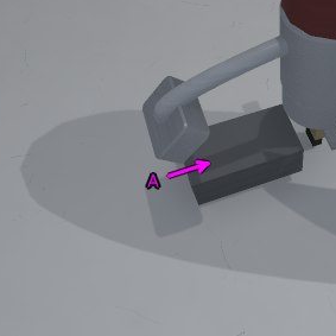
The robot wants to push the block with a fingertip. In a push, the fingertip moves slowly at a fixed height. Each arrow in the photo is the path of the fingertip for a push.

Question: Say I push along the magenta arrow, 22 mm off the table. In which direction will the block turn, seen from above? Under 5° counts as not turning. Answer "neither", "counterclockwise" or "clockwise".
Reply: neither
